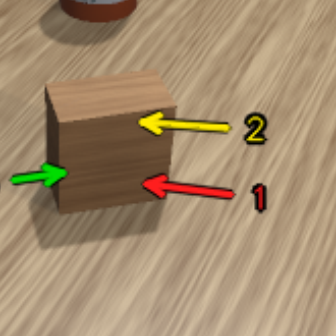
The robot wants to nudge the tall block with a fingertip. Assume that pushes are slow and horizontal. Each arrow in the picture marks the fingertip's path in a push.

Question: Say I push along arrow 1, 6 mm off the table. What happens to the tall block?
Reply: It slides along with almost no turn.
